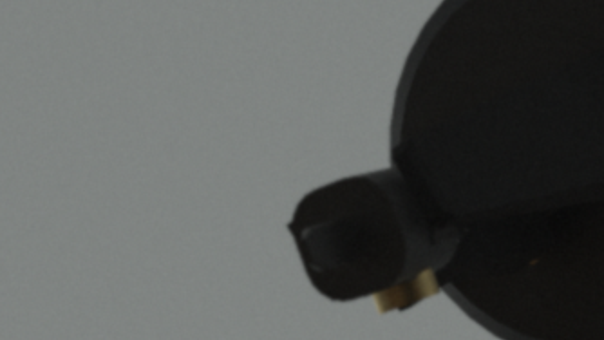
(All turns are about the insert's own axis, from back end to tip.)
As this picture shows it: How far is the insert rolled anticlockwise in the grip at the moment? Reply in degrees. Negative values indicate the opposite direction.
-13
